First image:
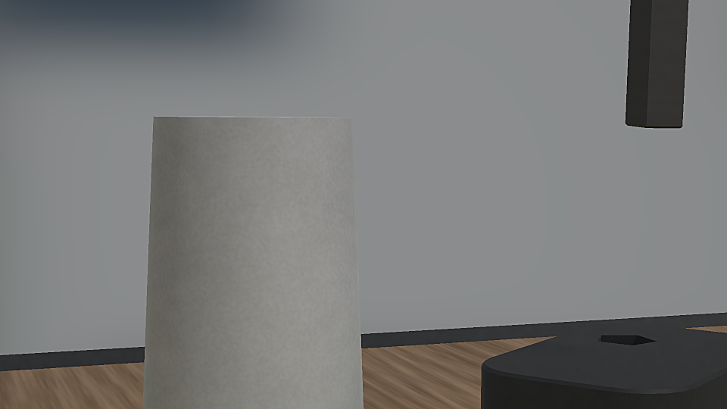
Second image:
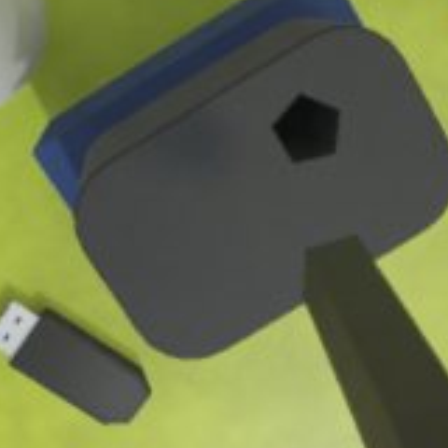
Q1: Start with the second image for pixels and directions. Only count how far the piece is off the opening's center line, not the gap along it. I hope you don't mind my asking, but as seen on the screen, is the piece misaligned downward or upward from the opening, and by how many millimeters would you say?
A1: Downward, 13.6 mm

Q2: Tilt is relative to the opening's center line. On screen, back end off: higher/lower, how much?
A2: Lower, 3°

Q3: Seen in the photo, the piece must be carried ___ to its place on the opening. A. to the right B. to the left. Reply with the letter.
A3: A

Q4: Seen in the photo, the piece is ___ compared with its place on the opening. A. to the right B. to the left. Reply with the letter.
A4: B
